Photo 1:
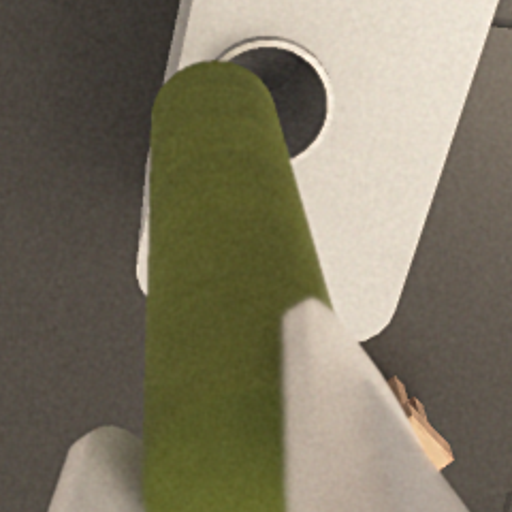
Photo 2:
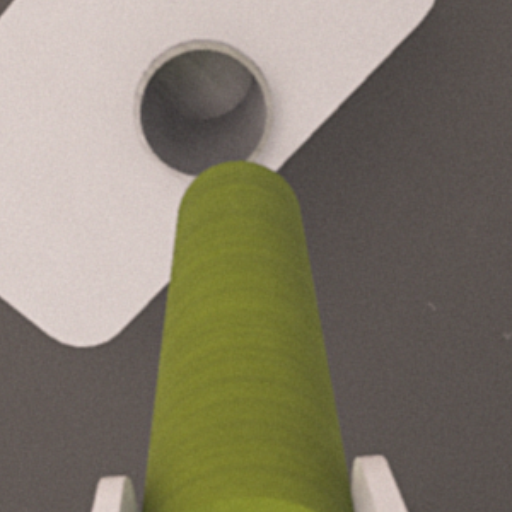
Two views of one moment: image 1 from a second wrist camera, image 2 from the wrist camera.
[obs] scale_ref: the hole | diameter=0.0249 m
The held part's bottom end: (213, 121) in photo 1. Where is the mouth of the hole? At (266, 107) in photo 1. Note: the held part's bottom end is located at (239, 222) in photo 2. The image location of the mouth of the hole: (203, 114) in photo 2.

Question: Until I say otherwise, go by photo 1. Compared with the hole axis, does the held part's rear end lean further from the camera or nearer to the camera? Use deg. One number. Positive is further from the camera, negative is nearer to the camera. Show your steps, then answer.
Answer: If it were straight, the held part would be seen about 19° from end-on
It's seen about 18° from end-on
Its rear end leans 19 - 18 = 1° nearer to the camera, so its leading end points further from the camera
Answer: -1

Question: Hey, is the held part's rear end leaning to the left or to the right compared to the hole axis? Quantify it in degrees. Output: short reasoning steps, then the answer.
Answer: Leading end at (213, 121)
50 mm back along its center line: (228, 235)
If it were straight, that would be at (219, 240)
The difference has a component of 9.3 px to the right
At about 7.21 px/mm, that's 9.3 / 7.21 = 1.3 mm
Its rear end leans asin(1.3 / 50) = 1° that way, so its leading end points to the left
Answer: right, 1°

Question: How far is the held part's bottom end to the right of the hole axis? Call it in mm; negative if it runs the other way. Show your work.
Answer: Leading end at (213, 121), hole at (266, 107)
Gap along the axis ≈ 29.8 mm
Pushed straight in, it lands at (211, 72)
Its miss has a component of 50.8 px to the left
Scale that way ≈ 4.97 px/mm
Offset = 50.8 / 4.97 = 10.2 mm
Answer: -10.2

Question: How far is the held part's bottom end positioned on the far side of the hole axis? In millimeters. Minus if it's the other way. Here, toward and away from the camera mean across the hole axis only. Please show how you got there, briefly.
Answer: Photo 1: leading end at (213, 121), hole at (266, 107)
Photo 2: leading end at (239, 222), hole at (203, 114)
Let g be the gap along the axis, d the offset away from photo 1's camera, and s the offset to the right in photo 1
s ≈ -10.2 mm
In photo 1 it looks 0.8 mm out along the axis: 0.32 g + 0.95 d + 0.06 s = 0.8
In photo 2 it looks 18.7 mm out along the axis: 0.23 g - 0.88 d - 0.42 s = 18.7
Solving: g = 29.9 mm, d = -8.6 mm
Answer: -8.6
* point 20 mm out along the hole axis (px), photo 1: (272, 141)
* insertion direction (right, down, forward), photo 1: [-0.03, -0.47, 0.88]
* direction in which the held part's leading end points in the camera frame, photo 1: [-0.06, -0.45, 0.89]
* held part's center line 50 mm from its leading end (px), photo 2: (242, 337)
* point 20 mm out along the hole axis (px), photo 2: (204, 141)
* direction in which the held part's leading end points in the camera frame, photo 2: [0.00, -0.47, 0.88]
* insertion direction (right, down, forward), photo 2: [-0.03, -0.47, 0.88]
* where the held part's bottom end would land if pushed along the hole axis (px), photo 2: (233, 174)
